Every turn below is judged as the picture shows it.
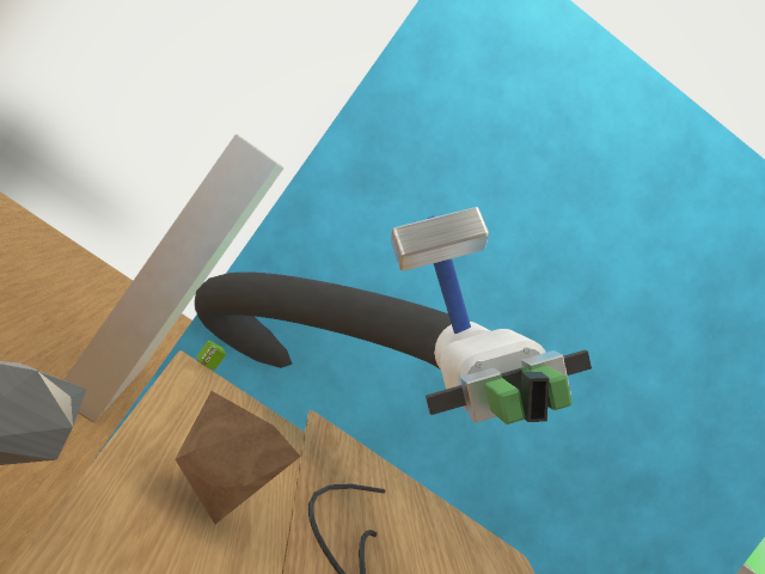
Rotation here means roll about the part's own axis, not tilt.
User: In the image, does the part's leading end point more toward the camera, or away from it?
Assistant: toward
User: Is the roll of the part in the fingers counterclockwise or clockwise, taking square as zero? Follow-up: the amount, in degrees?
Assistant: clockwise, 14°
